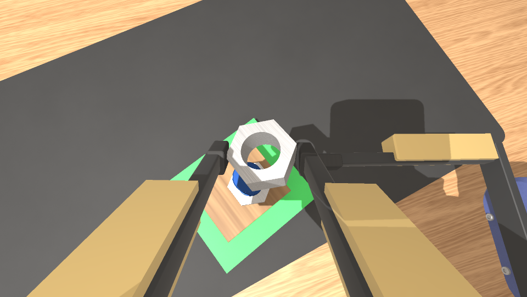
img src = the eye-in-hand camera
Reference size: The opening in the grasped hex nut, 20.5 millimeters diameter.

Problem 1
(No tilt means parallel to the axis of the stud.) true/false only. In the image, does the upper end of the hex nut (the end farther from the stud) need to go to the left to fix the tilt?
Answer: false

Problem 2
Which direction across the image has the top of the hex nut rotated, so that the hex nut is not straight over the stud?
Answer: Left

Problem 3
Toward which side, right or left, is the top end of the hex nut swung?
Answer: left

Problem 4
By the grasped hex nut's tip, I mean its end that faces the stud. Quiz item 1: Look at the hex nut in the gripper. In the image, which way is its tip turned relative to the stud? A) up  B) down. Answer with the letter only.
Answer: B

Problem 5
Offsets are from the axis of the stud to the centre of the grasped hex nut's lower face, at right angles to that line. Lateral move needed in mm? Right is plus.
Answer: -10.9 mm

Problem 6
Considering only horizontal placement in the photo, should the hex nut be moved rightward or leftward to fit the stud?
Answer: It should be moved leftward.

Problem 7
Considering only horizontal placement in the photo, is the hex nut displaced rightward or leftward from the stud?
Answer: It's displaced rightward.

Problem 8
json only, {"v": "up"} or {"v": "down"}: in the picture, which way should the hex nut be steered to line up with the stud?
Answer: {"v": "down"}

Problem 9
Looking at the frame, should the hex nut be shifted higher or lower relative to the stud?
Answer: Lower
